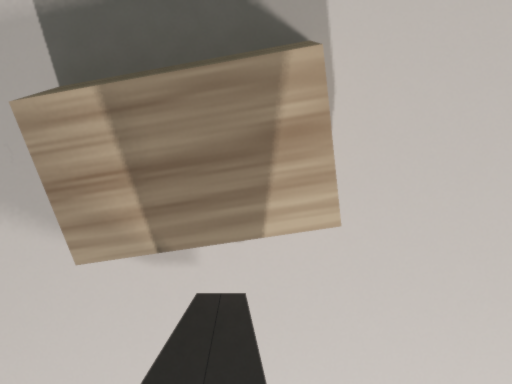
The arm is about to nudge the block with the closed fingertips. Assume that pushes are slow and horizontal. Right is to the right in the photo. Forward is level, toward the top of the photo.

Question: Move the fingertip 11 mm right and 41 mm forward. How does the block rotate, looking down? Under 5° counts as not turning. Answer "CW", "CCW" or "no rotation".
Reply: CCW

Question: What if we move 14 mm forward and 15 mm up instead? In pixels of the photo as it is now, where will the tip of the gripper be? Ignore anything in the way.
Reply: (213, 296)

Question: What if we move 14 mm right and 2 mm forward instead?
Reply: (278, 299)
